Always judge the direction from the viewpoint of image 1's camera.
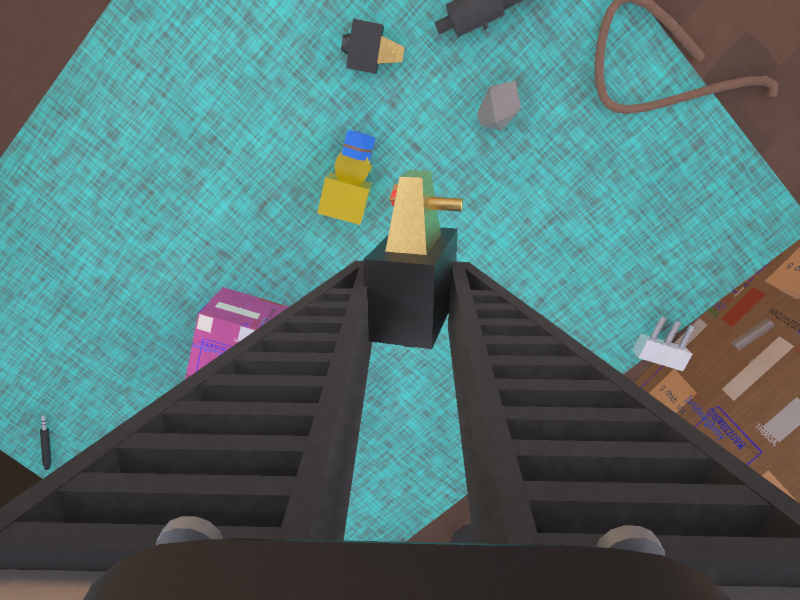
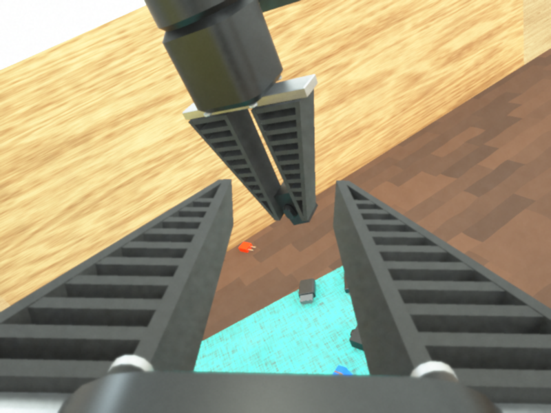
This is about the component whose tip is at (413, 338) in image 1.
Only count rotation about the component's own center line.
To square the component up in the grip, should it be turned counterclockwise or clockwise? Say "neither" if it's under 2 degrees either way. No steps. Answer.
Counterclockwise
